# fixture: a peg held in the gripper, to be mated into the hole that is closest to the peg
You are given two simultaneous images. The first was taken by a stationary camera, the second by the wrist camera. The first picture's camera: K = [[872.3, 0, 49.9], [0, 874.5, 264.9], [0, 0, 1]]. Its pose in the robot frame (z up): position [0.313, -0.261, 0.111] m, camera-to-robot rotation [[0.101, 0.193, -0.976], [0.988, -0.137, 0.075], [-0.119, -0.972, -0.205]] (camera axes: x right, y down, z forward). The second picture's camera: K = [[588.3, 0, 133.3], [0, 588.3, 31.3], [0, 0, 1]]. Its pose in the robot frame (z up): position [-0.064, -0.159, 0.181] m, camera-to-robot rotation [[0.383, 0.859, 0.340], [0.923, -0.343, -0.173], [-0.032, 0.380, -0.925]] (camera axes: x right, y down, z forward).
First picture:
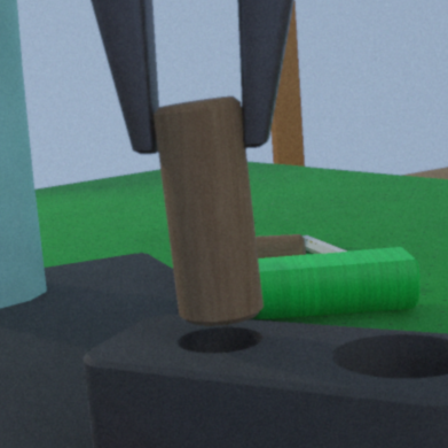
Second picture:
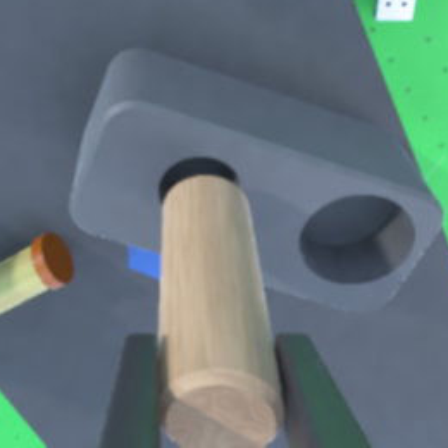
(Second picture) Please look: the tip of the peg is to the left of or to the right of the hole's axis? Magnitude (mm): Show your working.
Tip at [205, 207], hole at [199, 191]
Gap along the axis ≈ 7.8 mm
Pushed straight in, it lands at [203, 191]
Its miss has a component of 3.9 px to the right
Scale that way ≈ 3.13 px/mm
Offset = 3.9 / 3.13 = 1.2 mm
Answer: 1.2 mm right
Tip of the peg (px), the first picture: [221, 315]
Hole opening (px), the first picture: [219, 339]
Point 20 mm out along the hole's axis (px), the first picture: [214, 278]
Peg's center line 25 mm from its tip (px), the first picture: [212, 238]
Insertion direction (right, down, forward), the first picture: [0.12, 0.97, 0.20]
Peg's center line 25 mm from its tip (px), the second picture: [209, 267]
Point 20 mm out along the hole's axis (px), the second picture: [204, 235]
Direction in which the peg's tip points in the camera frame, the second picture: [0.07, -0.38, 0.92]
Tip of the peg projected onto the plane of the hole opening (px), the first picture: [223, 339]
